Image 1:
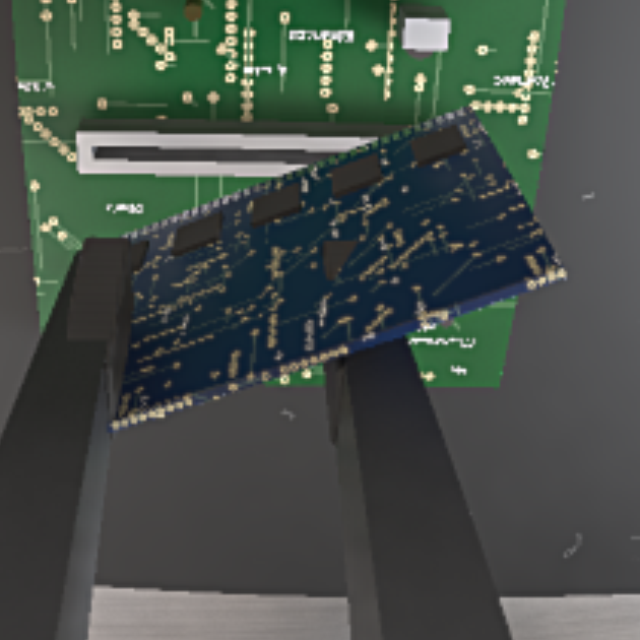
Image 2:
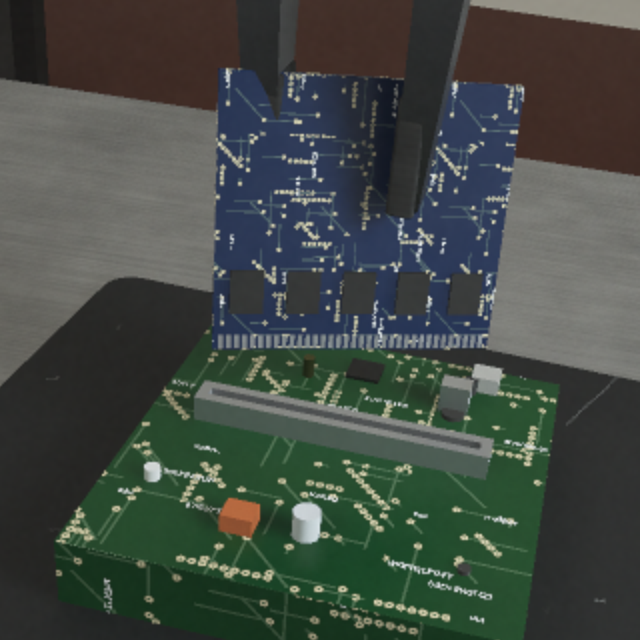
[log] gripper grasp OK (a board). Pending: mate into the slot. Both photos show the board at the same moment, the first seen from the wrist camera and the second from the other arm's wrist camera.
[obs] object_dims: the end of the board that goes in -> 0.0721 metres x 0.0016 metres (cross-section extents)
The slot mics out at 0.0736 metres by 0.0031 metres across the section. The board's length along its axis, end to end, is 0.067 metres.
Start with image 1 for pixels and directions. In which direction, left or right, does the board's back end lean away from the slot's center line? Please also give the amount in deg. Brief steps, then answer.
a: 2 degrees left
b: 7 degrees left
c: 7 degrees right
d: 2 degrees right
Leading end at [280, 179]
50 mm back along its center line: [276, 307]
If it were straight, that would be at [288, 347]
The difference has a component of 10.7 px left
At about 7.42 px/mm, that's 10.7 / 7.42 = 1.4 mm
Its back end leans asin(1.4 / 50) = 2° that way, so its leading end points right
=> a
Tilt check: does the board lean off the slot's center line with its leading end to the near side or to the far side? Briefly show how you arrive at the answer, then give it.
Leading end at [280, 179]
50 mm back along its center line: [276, 307]
If it were straight, that would be at [288, 347]
The difference has a component of 38.7 px to the near side
At about 6.06 px/mm, that's 38.7 / 6.06 = 6.4 mm
Its back end leans asin(6.4 / 50) = 7° that way, so its leading end points to the far side
=> Far side
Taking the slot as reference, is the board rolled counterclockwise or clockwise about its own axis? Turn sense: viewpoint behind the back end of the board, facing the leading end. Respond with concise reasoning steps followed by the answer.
Across its leading end, its midline runs from [106, 245] to [463, 111]
Matched to the slot, that would run from [88, 173] to [472, 188]
So it's rolled about 24° counterclockwise
=> Counterclockwise
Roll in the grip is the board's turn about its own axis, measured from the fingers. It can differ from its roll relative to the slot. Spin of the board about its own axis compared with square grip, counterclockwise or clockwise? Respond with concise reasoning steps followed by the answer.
Across its leading end, its midline runs from [106, 245] to [463, 111]
Square in the fingers, that would run from [88, 173] to [473, 187]
So it's rolled about 24° counterclockwise
=> Counterclockwise
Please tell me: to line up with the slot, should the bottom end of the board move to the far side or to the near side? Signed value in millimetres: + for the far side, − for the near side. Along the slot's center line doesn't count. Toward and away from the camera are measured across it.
4.5
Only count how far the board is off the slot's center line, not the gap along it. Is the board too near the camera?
Yes
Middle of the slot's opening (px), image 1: [279, 156]
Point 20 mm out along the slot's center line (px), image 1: [281, 205]
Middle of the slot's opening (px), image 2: [343, 418]
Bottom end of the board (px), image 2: [352, 348]
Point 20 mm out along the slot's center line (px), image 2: [350, 352]
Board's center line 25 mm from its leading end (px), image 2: [360, 254]
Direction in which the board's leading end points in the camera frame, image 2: [-0.09, 0.89, 0.45]
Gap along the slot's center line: 18.8 mm
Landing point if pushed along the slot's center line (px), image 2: [346, 409]
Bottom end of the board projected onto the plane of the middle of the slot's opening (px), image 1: [278, 135]
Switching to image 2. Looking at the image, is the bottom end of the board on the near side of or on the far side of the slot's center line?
Far side
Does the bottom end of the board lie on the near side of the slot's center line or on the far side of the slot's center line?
Far side
